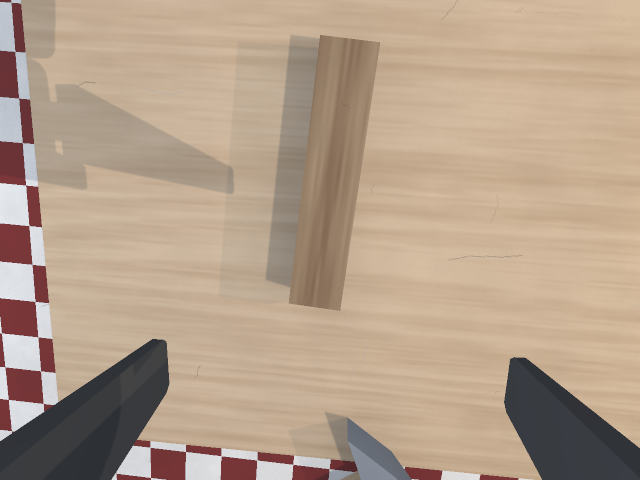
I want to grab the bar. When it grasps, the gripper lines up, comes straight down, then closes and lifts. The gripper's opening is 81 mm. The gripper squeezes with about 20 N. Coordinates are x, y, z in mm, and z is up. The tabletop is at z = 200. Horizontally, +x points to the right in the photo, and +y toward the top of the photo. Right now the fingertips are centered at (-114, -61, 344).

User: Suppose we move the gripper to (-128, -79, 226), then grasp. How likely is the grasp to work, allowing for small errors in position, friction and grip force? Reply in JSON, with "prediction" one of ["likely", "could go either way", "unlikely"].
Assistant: {"prediction": "could go either way"}
